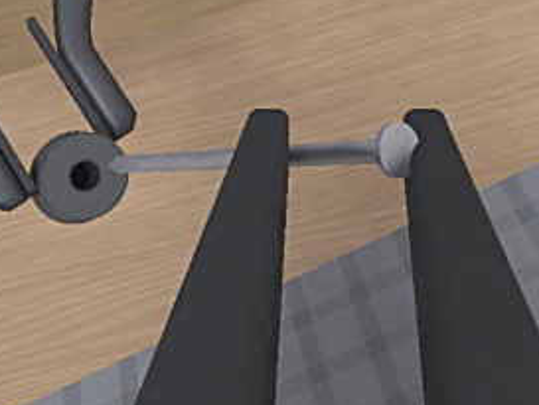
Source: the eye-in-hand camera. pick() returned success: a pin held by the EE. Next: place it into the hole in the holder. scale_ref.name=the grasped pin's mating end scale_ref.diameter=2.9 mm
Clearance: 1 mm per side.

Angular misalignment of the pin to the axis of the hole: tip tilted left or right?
Left
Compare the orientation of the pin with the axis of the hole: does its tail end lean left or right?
Right
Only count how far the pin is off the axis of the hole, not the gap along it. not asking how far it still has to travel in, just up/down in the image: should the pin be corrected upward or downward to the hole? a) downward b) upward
a
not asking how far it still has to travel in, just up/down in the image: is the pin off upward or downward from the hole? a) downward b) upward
b
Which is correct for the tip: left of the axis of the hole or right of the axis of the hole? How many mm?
Right, 4 mm
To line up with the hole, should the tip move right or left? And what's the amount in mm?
Left, 4 mm
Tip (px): (108, 165)
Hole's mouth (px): (85, 175)
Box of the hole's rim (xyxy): [70, 160, 100, 190]
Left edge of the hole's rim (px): (70, 175)
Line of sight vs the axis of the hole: 4°
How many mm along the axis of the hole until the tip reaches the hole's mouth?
Unclear from nearly end-on: roughly 0 to 5 mm. A look from the side would settle it.
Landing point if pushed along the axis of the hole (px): (107, 165)
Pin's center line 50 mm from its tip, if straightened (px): (143, 157)
